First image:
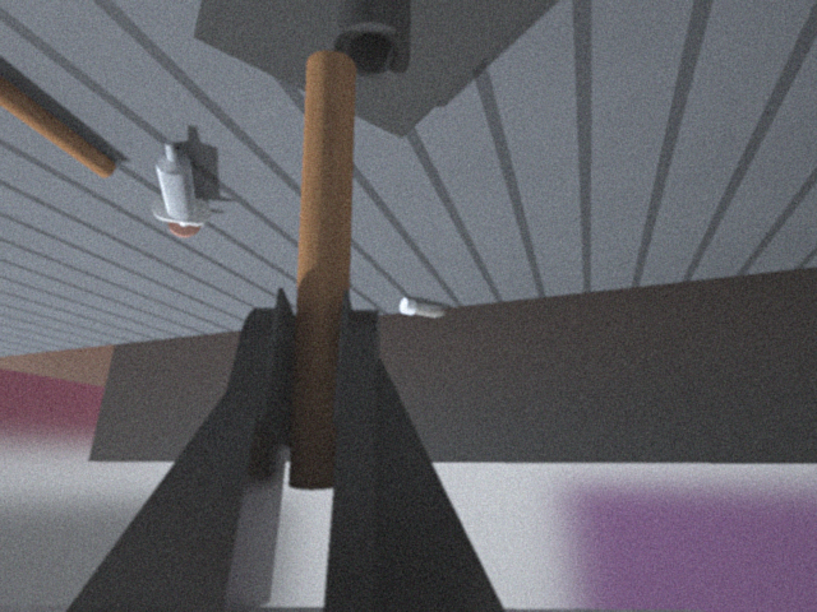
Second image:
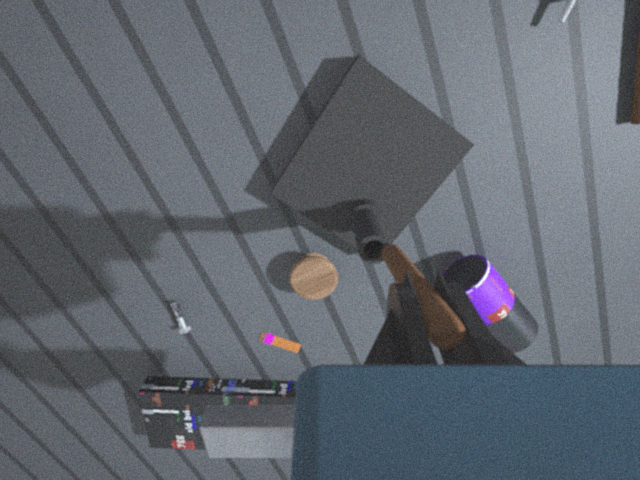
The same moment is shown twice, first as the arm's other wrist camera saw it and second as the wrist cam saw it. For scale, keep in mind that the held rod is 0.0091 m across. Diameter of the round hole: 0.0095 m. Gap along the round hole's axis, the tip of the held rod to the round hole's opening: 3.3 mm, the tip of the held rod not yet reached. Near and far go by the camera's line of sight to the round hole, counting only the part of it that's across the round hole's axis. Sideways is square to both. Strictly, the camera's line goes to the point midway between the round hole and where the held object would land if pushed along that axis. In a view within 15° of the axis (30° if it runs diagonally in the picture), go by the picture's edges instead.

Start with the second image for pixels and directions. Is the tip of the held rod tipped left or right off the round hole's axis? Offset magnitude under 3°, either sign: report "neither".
Left
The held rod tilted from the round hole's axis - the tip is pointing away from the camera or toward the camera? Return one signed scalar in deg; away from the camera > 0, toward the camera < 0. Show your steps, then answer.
Tip at (391, 253)
50 mm back along its center line: (420, 295)
If it were straight, that would be at (418, 321)
The difference has a component of 22.8 px toward the camera
At about 2.55 px/mm, that's 22.8 / 2.55 = 8.9 mm
Its tail end leans asin(8.9 / 50) = 10° that way, so its tip points away from the camera
Answer: 10
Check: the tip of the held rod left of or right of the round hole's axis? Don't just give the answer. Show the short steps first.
Tip at (391, 253), round hole at (374, 250)
Gap along the axis ≈ 3.3 mm
Pushed straight in, it lands at (390, 250)
Its miss has a component of 15.1 px right
Scale that way ≈ 2.2 px/mm
Offset = 15.1 / 2.2 = 6.9 mm
Answer: Right
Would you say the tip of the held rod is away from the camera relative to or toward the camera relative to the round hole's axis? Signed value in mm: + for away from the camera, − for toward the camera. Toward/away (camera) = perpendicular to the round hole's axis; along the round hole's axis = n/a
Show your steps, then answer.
The second image: tip at (391, 253), round hole at (374, 250)
The first image: tip at (331, 67), round hole at (372, 56)
Let g be the gap along the axis, d the offset away from the second image's camera, and s the offset to the right in the second image
s ≈ 6.9 mm
In the second image it looks 3.9 mm out along the axis: 0.45 g + 0.89 d - 0.04 s = 3.9
In the first image it looks 2.4 mm out along the axis: 0.68 g - 0.66 d + 0.32 s = 2.4
Solving: g = 3.2 mm, d = 3.1 mm
Answer: 3.1
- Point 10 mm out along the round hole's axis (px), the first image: (370, 97)
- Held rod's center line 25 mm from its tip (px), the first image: (327, 193)
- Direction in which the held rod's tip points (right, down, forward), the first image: [0.01, -0.99, 0.15]
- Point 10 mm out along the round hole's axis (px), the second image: (377, 259)
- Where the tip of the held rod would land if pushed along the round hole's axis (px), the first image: (332, 53)
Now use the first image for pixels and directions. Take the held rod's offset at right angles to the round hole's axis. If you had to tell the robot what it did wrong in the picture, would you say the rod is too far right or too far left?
I'd say it's too far left.
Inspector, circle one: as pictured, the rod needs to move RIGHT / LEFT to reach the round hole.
Right
